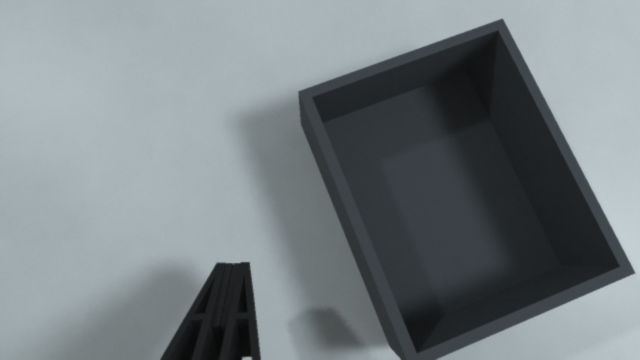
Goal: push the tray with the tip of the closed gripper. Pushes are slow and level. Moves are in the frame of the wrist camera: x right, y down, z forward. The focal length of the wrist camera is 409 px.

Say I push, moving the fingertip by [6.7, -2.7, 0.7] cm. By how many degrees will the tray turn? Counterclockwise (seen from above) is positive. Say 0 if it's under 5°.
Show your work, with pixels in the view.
The push goes from [235, 278] to [418, 200].
In the view, it goes mostly right.
The center of mass is at [440, 190]. Projected to the push's height, it's at [454, 182].
The push's line passes through the center of mass.
Pushing right, through the center of mass, slides it with almost no turn.
Answer: 0

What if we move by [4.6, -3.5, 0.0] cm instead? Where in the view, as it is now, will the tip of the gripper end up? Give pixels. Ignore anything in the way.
[364, 181]

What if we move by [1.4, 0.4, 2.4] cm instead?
[281, 274]

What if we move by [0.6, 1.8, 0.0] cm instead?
[253, 328]

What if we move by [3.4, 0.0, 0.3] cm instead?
[331, 276]
